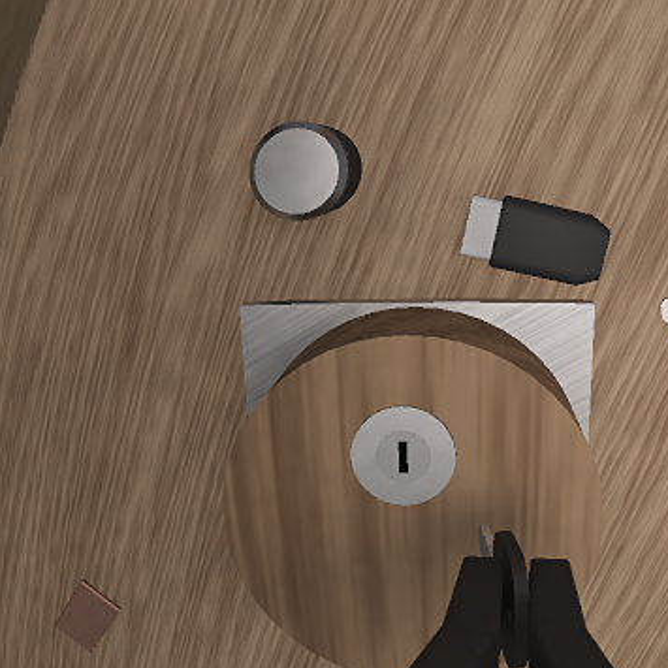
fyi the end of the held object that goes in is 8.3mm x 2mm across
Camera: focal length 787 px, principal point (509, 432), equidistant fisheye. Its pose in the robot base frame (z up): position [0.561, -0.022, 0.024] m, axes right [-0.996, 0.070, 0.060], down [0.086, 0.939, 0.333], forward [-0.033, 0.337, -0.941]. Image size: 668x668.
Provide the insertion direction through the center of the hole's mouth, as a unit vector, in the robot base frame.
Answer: [0.00, 0.00, -1.00]

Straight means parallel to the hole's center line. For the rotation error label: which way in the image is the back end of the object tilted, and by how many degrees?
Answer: Right, 7°

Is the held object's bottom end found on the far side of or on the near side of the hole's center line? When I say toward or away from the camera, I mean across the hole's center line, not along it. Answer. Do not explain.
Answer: far side

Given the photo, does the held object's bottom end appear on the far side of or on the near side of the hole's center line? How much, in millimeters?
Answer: 19.1 mm to the far side

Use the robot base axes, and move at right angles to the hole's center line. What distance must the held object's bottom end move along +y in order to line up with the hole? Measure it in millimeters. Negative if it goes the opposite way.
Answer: -22.0

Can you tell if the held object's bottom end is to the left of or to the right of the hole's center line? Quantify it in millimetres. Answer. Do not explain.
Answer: 21.2 mm right

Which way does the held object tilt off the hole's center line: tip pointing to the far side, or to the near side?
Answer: far side

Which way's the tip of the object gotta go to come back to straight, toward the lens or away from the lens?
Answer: Toward

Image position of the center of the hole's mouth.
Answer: (403, 457)

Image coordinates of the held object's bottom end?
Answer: (482, 533)

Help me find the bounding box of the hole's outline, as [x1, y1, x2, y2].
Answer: [398, 441, 408, 472]

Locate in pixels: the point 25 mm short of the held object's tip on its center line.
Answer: (498, 573)

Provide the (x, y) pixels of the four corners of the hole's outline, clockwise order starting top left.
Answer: (398, 441), (407, 441), (408, 472), (399, 472)

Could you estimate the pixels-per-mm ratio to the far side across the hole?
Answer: 3.7

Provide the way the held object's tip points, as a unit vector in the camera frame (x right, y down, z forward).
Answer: [-0.18, -0.24, 0.95]

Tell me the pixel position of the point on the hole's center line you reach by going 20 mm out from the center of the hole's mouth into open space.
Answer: (397, 488)

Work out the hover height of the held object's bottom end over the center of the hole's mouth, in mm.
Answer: 3.1

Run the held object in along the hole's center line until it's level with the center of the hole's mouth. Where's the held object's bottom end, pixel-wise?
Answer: (482, 528)

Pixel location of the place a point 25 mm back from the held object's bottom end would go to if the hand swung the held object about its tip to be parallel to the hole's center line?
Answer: (485, 582)
